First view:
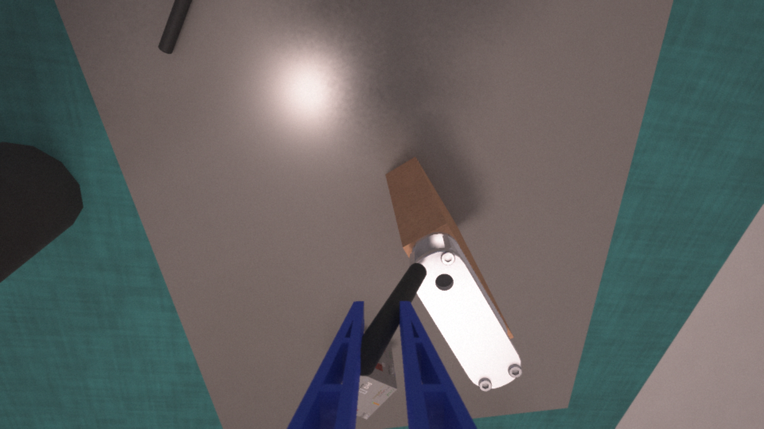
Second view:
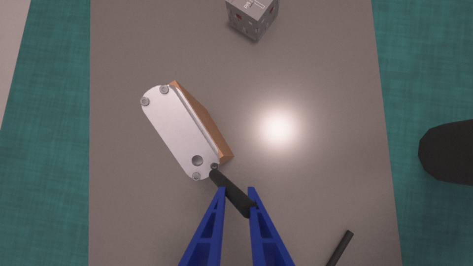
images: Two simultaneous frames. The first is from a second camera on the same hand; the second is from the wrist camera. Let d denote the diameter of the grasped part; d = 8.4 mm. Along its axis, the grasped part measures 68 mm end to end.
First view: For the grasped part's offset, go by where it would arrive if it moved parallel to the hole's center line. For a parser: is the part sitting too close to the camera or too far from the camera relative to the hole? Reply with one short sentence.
It is too close to the camera.
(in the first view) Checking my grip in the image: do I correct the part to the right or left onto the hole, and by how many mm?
Right, 11.3 mm
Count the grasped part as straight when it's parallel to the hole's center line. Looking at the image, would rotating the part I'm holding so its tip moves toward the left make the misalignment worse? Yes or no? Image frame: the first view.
No
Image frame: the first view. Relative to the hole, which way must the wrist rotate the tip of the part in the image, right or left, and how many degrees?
Left, 15 degrees
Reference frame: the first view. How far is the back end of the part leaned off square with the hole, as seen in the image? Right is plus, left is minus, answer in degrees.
-15°
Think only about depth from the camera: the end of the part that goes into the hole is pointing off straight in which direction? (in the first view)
Toward the camera
